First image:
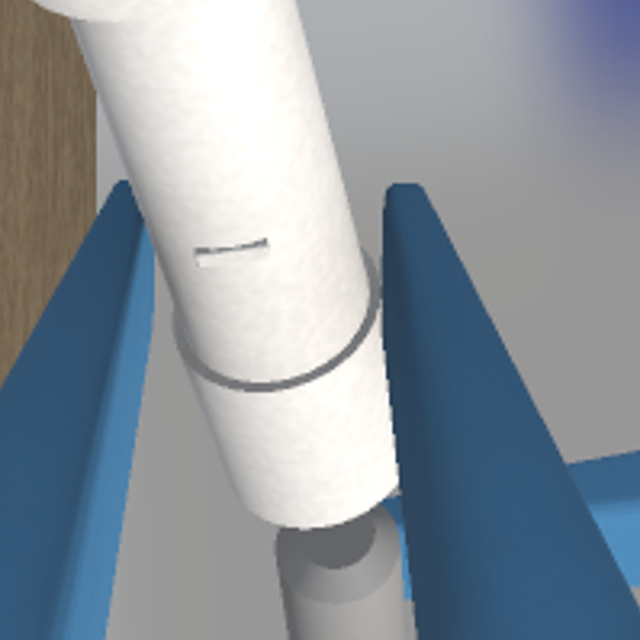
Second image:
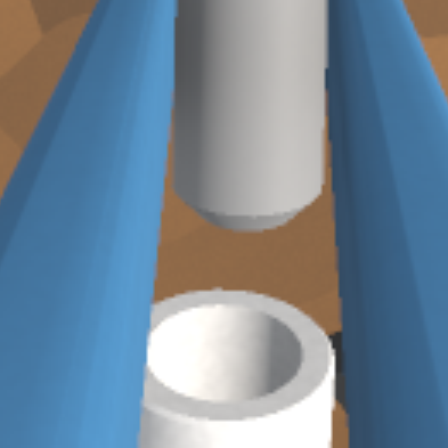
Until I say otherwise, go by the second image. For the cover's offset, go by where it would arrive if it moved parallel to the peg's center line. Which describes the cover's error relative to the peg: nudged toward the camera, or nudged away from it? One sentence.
It's nudged away from the camera.

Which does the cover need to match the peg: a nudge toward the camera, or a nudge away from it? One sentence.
It needs a nudge toward the camera.

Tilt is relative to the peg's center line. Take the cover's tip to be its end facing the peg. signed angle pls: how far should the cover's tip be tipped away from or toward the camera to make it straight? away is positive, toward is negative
+7°

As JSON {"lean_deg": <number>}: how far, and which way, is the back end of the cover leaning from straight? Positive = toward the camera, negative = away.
{"lean_deg": -7}

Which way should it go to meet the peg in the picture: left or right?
Right

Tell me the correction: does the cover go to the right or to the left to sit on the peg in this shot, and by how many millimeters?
To the right, 1.2 millimeters

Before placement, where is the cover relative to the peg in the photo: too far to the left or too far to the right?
It's too far to the left.
